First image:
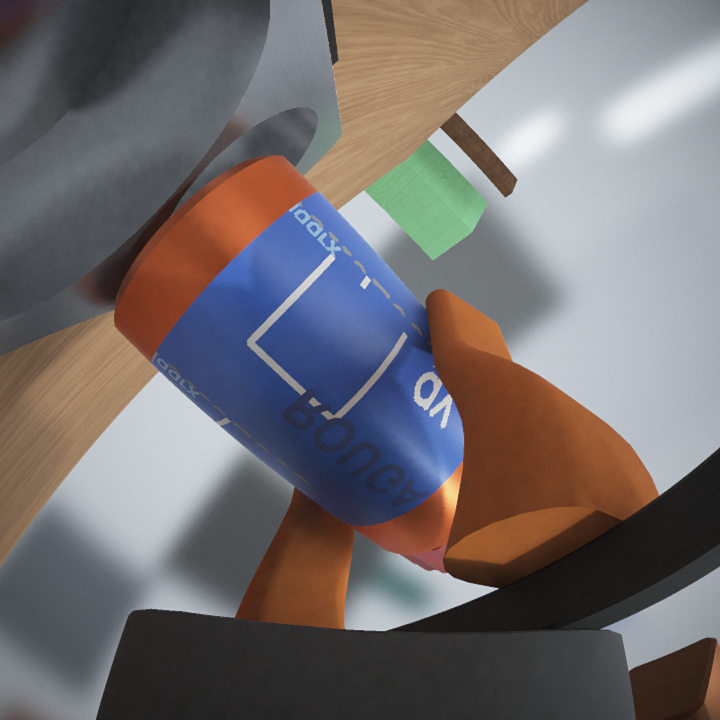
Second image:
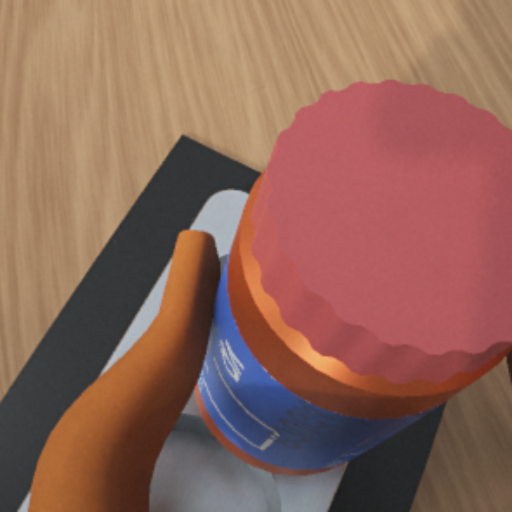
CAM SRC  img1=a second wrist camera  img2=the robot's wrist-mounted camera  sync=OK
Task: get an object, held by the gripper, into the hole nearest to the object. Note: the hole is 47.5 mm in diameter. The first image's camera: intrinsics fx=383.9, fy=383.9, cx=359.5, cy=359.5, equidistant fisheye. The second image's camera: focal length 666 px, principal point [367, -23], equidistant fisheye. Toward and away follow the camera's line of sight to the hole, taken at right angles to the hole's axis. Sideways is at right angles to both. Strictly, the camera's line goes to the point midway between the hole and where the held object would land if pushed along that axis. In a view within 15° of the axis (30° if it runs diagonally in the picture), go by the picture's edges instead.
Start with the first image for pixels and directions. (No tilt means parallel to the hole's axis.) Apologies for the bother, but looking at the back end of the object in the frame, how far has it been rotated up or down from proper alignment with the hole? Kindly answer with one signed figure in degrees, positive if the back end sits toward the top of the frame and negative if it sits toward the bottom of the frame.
-2°
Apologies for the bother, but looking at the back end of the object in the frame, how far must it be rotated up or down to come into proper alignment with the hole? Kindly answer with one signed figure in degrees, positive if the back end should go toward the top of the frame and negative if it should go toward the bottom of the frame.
+2°
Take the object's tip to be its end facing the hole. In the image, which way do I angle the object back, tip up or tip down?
Tip down
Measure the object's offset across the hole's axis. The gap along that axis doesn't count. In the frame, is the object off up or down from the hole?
down
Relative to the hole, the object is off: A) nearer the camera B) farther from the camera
A
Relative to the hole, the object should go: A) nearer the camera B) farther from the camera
B
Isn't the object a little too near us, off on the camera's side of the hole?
Yes
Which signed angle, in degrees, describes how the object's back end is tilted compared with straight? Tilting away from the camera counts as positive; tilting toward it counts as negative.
+5°
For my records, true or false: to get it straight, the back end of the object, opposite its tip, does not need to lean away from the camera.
True
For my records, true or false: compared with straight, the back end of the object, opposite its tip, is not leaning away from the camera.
False
